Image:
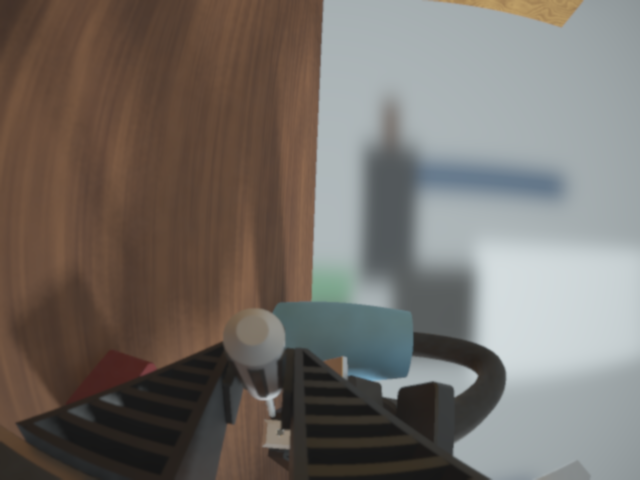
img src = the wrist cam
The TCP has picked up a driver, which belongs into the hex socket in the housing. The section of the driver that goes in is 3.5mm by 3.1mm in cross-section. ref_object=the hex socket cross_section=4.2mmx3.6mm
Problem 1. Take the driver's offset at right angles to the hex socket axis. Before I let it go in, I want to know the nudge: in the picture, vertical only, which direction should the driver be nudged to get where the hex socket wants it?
Down
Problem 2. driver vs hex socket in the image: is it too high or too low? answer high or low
high
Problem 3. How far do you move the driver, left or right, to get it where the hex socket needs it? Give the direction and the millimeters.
4.7 mm right
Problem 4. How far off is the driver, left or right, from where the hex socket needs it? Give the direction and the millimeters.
4.7 mm left
